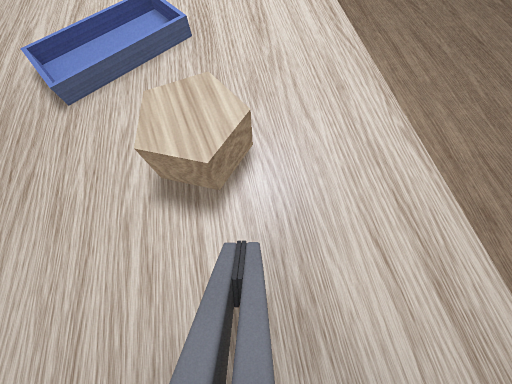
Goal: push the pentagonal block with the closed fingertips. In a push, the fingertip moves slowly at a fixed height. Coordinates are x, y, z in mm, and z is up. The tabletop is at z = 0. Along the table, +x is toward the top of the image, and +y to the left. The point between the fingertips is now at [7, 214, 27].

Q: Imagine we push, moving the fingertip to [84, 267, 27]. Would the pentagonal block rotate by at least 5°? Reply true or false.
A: true
